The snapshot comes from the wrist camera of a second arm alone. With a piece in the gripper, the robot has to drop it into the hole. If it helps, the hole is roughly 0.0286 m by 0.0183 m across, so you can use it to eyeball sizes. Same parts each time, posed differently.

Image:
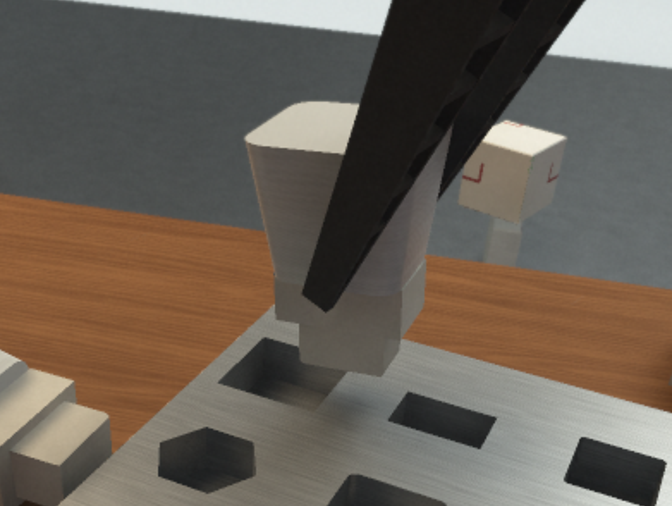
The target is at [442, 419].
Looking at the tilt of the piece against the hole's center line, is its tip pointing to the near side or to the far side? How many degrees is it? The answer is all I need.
Near side, 1 degree
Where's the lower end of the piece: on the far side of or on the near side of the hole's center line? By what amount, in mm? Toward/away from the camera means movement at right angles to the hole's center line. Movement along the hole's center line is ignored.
Far side, 9.2 mm
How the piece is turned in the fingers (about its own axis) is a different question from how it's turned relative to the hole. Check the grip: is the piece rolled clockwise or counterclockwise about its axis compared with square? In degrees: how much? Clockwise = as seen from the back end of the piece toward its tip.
Counterclockwise, 7 degrees
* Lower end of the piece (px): [349, 358]
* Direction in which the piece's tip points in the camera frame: [0.03, 0.80, 0.59]

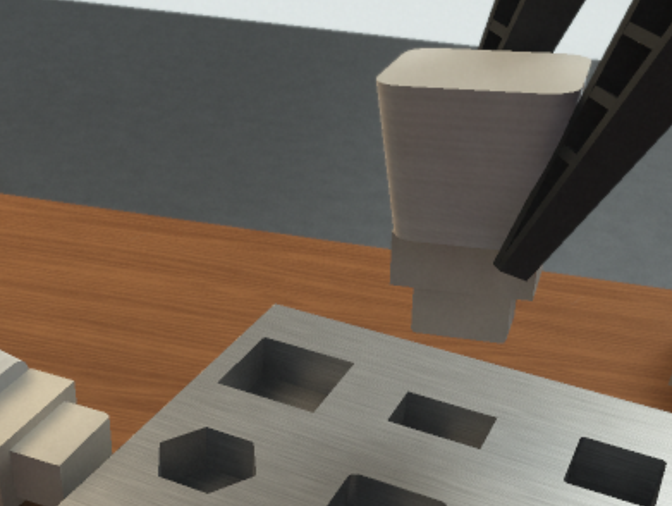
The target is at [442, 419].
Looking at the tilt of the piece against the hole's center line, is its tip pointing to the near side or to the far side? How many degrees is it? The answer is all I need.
Near side, 2 degrees
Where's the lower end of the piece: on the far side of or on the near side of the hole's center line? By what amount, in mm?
Far side, 3.6 mm
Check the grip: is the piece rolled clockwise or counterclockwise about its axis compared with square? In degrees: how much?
Clockwise, 32 degrees
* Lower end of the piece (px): [462, 326]
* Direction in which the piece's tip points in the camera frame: [0.02, 0.81, 0.58]

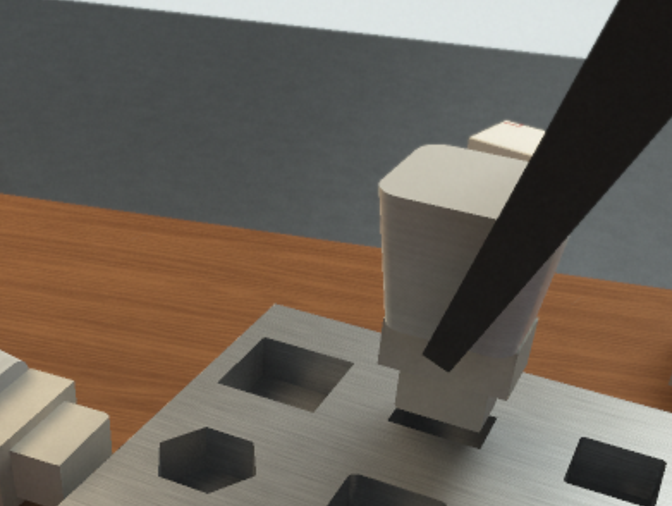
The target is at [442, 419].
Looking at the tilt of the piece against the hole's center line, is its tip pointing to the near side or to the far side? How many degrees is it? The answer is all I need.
0 degrees
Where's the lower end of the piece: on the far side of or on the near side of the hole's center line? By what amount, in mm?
0.0 mm
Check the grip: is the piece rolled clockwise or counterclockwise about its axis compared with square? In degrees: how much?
0 degrees
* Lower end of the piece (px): [444, 407]
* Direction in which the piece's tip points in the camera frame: [-0.06, 0.78, 0.62]

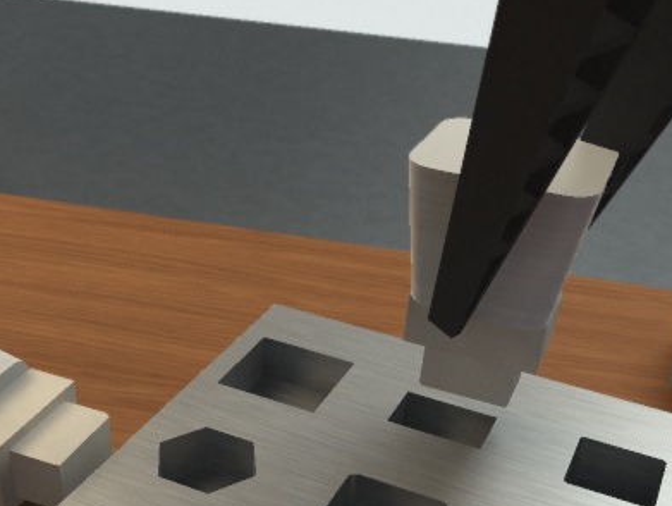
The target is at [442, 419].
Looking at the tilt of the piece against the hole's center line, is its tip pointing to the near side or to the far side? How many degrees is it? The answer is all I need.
0 degrees
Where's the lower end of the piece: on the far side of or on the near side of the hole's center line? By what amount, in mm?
Far side, 5.0 mm
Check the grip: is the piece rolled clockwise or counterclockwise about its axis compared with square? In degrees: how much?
Counterclockwise, 20 degrees
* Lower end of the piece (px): [469, 383]
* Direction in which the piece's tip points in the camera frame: [-0.06, 0.78, 0.62]

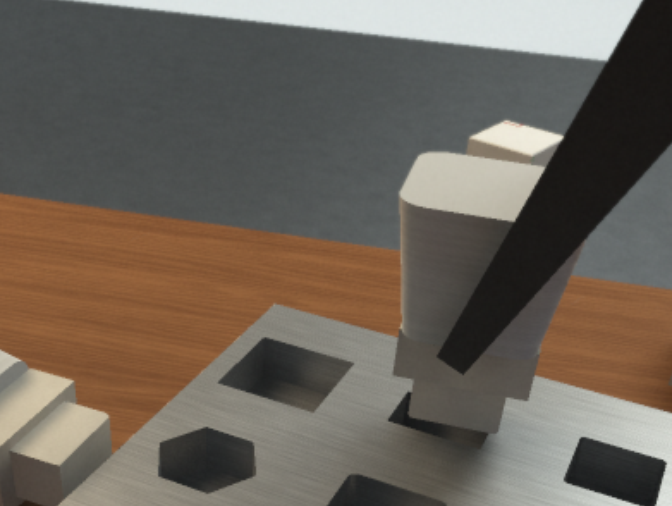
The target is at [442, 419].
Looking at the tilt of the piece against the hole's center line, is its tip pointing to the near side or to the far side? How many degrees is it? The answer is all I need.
Near side, 1 degree
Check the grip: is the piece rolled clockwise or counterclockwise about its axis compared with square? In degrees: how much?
Counterclockwise, 10 degrees
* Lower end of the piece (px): [455, 412]
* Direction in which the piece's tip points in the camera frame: [-0.06, 0.79, 0.61]
